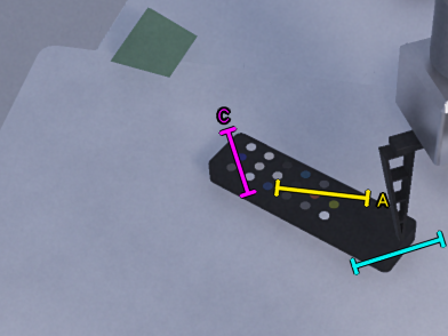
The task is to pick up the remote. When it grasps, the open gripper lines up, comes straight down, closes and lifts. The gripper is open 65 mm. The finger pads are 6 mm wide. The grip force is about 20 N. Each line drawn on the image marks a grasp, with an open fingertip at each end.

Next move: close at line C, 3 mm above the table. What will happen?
A finger hits the remote on the way in.
